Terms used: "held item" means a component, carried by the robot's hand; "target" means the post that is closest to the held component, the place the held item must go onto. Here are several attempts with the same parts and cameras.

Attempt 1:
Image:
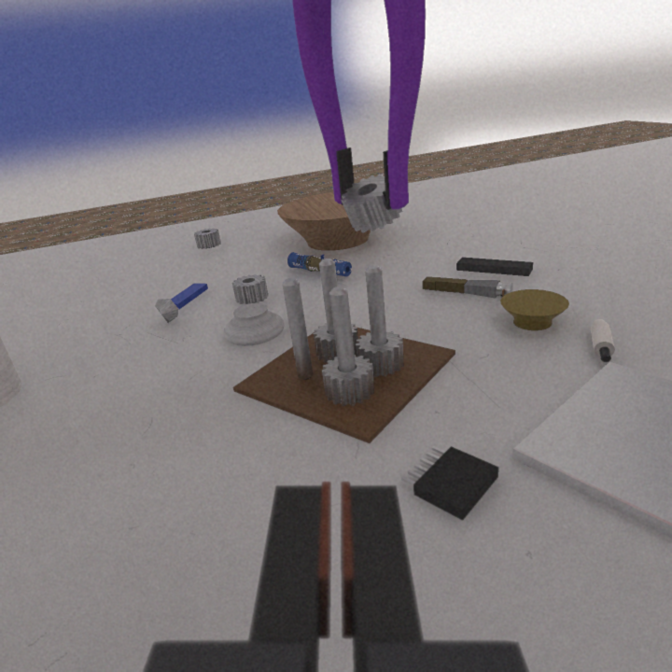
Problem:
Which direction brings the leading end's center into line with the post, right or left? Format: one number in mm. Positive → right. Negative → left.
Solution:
-4.4
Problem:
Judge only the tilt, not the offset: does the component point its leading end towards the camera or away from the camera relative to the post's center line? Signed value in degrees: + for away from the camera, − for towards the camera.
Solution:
14
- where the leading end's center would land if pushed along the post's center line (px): (381, 267)
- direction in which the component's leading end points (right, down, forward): [0.37, 0.70, 0.62]

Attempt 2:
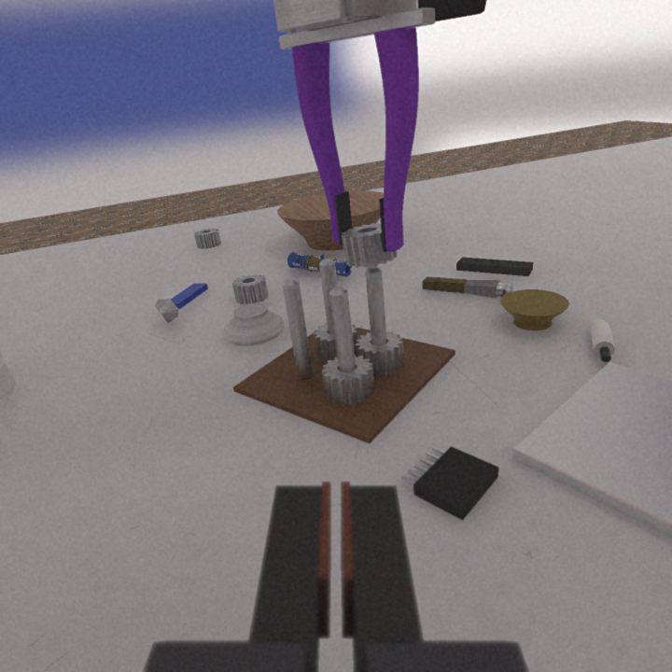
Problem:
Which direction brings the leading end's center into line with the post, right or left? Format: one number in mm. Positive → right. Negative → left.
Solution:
0.5
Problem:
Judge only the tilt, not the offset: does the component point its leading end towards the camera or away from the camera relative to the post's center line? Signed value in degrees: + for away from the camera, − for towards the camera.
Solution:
-3
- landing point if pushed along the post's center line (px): (372, 268)
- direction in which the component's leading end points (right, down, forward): [0.18, 0.90, 0.40]

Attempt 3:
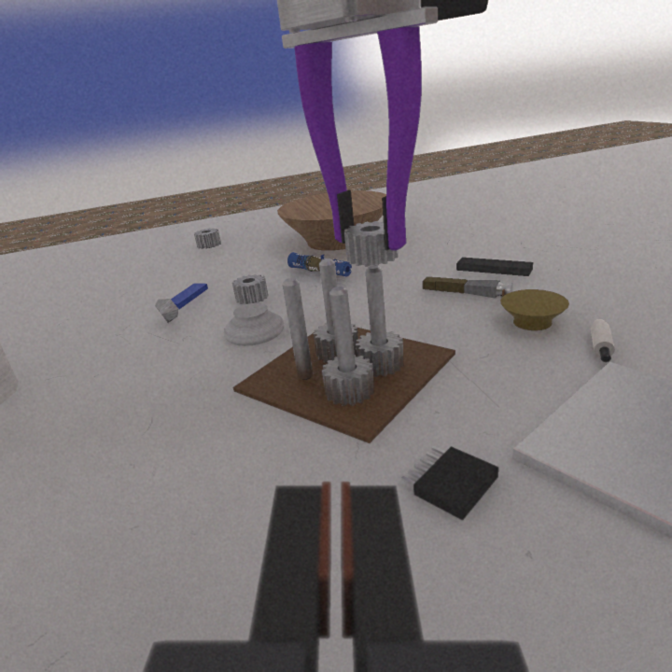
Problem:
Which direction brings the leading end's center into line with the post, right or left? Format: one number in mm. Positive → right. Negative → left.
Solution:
0.0
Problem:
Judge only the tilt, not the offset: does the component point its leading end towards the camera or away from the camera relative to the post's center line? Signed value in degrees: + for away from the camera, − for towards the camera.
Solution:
0
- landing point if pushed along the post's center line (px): (373, 266)
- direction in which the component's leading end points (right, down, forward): [0.11, 0.88, 0.46]

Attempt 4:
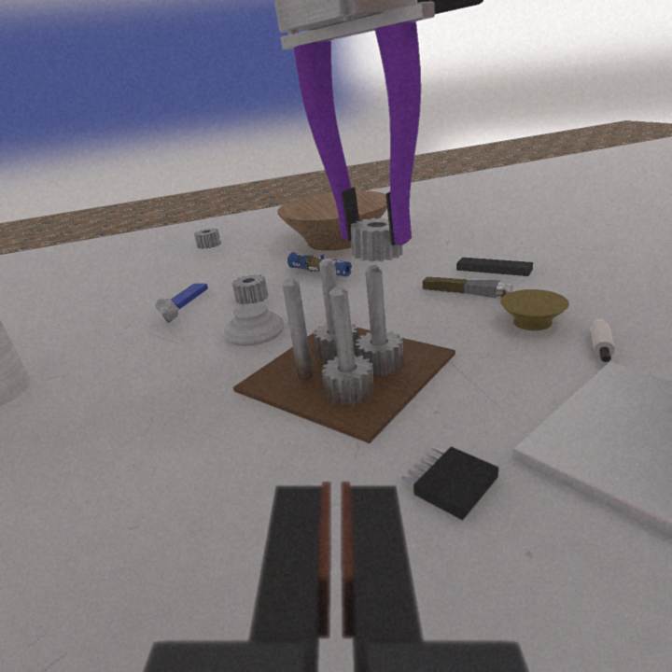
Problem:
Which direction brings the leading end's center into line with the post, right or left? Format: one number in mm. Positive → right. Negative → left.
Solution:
-2.8
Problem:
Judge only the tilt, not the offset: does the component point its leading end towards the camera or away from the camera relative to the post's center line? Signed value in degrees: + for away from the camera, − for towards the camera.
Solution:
0
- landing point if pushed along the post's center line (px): (378, 264)
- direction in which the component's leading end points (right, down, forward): [0.05, 0.89, 0.46]
